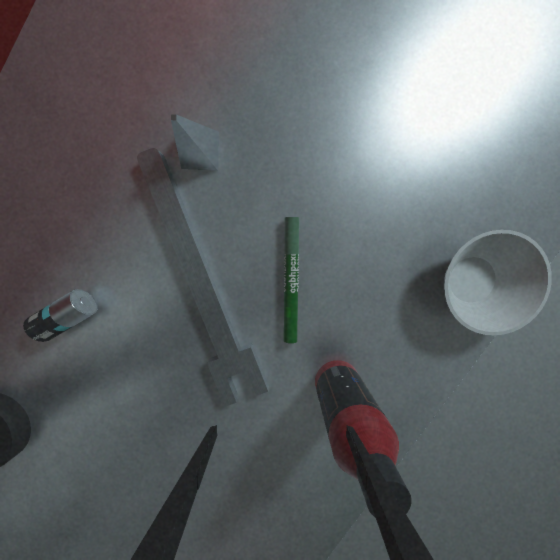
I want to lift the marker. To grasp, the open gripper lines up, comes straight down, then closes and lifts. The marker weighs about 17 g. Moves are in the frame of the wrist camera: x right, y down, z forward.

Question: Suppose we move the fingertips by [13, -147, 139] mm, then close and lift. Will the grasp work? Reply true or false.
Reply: true
